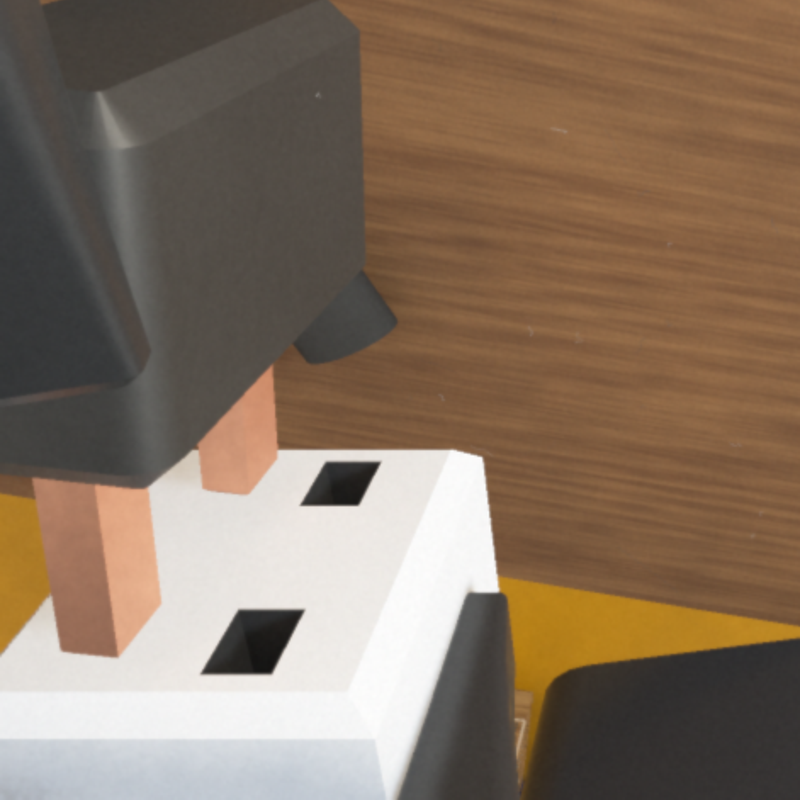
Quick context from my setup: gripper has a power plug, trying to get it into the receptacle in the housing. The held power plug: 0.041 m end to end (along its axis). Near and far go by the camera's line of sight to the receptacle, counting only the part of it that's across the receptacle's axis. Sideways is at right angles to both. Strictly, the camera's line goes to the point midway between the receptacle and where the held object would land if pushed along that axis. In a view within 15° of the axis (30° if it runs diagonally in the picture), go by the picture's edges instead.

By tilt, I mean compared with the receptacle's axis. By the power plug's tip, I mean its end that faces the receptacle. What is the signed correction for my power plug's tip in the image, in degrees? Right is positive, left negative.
7°

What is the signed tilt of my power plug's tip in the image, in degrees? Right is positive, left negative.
-7°

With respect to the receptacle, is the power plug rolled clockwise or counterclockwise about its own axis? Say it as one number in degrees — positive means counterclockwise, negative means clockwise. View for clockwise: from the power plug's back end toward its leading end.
-2

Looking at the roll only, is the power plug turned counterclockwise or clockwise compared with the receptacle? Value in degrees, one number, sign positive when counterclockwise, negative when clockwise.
-2

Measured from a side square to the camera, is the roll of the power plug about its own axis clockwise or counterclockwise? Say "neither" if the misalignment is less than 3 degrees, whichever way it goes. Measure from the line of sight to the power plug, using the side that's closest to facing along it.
clockwise

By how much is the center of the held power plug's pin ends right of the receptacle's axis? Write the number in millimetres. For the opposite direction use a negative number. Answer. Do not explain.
-8.4

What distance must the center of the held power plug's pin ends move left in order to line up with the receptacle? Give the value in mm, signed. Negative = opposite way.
-8.4

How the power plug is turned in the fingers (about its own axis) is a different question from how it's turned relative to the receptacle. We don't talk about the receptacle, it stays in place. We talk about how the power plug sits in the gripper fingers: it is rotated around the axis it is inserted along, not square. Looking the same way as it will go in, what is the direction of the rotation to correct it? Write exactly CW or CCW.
CCW

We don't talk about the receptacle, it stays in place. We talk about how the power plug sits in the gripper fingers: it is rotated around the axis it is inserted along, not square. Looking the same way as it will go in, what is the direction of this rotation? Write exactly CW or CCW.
CW

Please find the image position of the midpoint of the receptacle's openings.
[302, 554]

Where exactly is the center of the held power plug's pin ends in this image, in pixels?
[184, 547]

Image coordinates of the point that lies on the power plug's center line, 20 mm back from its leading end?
[159, 316]

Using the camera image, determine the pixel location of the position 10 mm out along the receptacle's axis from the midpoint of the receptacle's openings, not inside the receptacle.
[280, 452]

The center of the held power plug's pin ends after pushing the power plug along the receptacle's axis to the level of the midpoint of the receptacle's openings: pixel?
[193, 583]

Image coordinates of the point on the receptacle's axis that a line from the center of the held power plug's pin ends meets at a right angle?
[294, 518]

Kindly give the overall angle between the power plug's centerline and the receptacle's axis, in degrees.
7
